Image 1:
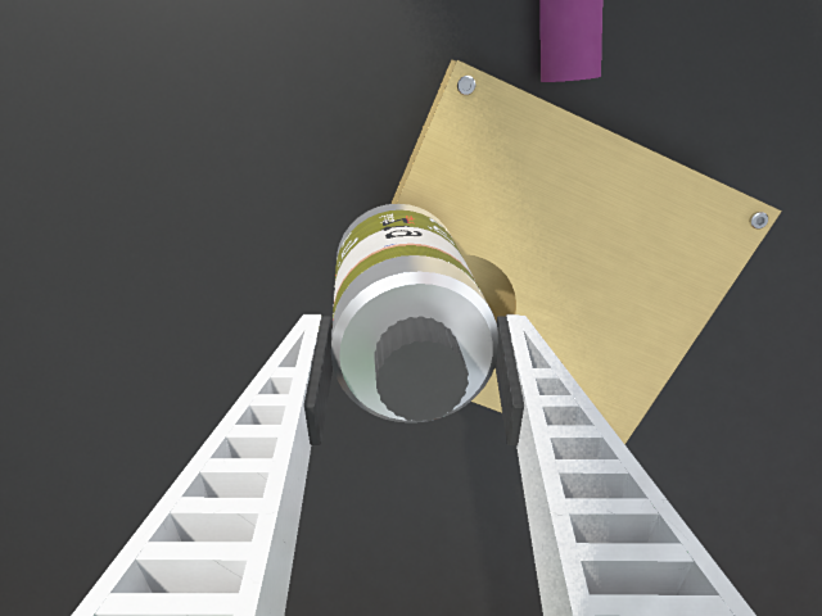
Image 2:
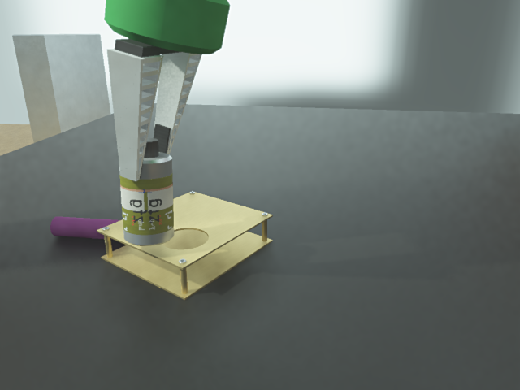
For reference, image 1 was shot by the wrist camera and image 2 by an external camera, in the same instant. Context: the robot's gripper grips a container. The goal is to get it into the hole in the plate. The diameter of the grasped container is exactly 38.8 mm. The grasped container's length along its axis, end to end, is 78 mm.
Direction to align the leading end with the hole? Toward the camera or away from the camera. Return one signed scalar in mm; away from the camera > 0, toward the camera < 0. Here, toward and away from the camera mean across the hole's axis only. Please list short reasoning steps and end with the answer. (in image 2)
Image 2: leading end at (149, 237), hole at (185, 238)
Image 1: leading end at (396, 260), hole at (459, 308)
Let g be the gap along the axis, d the offset away from image 2's camera, and s the offset to the right in image 2
s ≈ -28.2 mm
In image 2 it looks 3.0 mm out along the axis: 0.89 g + 0.45 d + 0.02 s = 3.0
In image 1 it looks -17.2 mm across the axis (right is positive): 0.97 d + 0.26 s = -17.2
Solving: g = 9.1 mm, d = -10.2 mm
Answer: 10.2

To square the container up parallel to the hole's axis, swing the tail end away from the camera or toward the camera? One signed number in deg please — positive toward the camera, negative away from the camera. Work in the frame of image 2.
4

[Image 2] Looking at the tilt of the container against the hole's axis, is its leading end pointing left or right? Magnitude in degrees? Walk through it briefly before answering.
Leading end at (149, 237)
50 mm back along its center line: (146, 176)
If it were straight, that would be at (143, 178)
The difference has a component of 3.5 px right
At about 1.37 px/mm, that's 3.5 / 1.37 = 2.6 mm
Its tail end leans asin(2.6 / 50) = 3° that way, so its leading end points left
Answer: Left, 3 deg

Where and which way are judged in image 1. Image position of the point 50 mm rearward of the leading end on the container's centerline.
(410, 325)

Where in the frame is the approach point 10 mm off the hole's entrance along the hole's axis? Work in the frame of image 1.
(461, 319)

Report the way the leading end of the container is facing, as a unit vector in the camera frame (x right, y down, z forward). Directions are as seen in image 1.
[-0.09, -0.39, 0.91]

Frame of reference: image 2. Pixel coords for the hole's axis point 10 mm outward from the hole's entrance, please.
(184, 227)

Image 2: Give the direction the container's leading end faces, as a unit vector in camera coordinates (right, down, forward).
[-0.03, 0.96, 0.28]

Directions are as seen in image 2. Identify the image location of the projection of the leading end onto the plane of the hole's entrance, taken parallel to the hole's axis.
(150, 247)

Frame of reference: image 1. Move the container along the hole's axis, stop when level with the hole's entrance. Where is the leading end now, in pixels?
(397, 252)
